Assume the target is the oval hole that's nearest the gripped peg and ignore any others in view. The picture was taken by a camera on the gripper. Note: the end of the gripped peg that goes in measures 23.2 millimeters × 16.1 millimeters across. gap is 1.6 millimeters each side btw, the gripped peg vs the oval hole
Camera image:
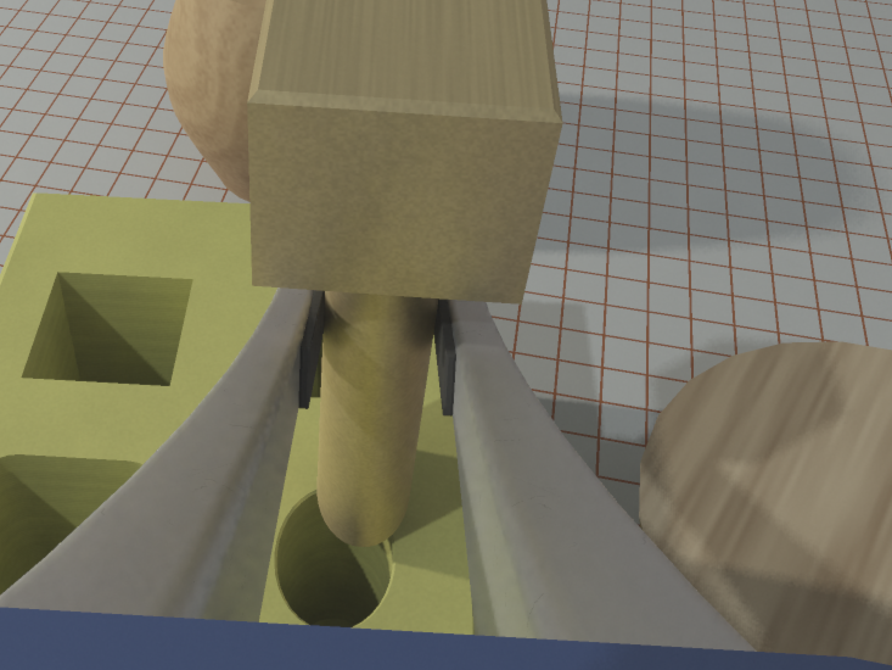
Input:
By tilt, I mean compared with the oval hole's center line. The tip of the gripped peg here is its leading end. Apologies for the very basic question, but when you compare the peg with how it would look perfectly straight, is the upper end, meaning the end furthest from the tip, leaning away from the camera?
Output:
No

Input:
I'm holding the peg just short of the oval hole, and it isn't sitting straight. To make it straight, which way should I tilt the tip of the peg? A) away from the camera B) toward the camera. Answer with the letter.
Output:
B

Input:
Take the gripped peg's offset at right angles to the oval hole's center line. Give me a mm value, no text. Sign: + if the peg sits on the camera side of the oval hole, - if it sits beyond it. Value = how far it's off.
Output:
-12

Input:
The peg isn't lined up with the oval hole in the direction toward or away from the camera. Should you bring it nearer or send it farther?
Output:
Nearer

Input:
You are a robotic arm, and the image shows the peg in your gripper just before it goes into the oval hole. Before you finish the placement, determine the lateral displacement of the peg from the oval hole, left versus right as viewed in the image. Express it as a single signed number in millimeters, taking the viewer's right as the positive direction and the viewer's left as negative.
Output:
+4 mm

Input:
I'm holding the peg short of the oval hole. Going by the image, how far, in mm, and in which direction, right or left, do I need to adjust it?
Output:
4 mm, left

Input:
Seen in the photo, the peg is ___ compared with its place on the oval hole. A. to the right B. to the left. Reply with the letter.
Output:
A
